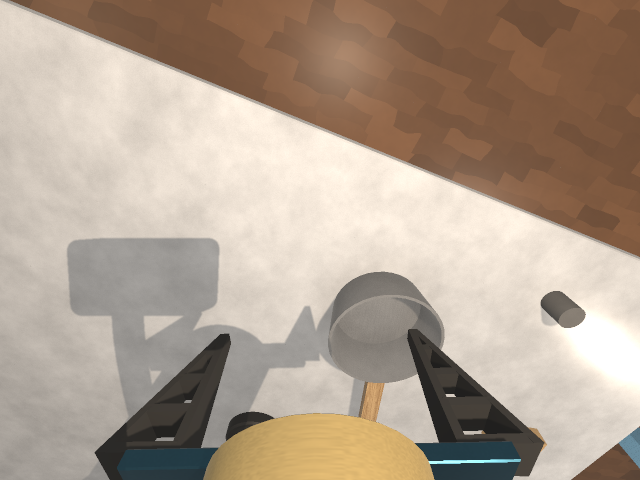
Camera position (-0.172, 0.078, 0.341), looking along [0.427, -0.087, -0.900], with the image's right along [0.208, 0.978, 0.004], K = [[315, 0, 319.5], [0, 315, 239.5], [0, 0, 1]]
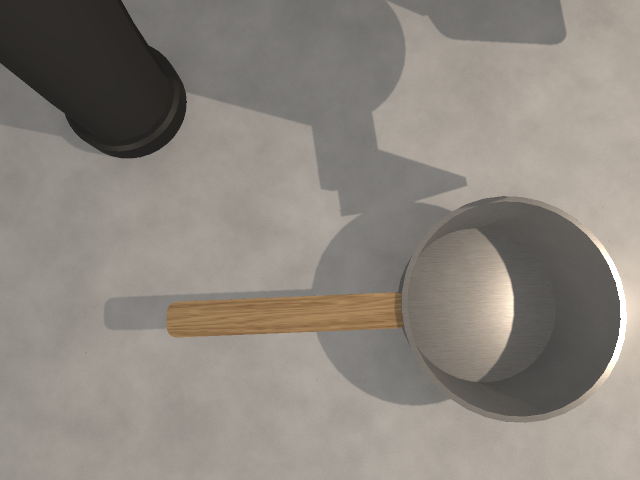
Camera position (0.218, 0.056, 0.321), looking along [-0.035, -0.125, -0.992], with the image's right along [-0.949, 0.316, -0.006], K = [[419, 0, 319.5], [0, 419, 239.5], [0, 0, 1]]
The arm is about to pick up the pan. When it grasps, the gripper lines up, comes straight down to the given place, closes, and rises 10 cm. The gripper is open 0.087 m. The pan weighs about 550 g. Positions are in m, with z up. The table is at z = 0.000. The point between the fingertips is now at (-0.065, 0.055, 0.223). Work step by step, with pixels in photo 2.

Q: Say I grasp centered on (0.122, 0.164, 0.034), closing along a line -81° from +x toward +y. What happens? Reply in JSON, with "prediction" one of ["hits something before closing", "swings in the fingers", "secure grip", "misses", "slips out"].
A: Open fingertips: (480, 345) and (548, 469)
Their height above the table: 0.034 m
Way in: clear.
The fingers overlap it by 0.027 m from their tips.
Width at the pads: 0.011 m
Once gripped, the pads press on it about 15° from head-on.
Weight: about 550 g
Center of mass: (475, 304), 0.066 m horizontally from the middle of where it's gripped
That's more twist than the pads can resist.
Answer: {"prediction": "swings in the fingers"}
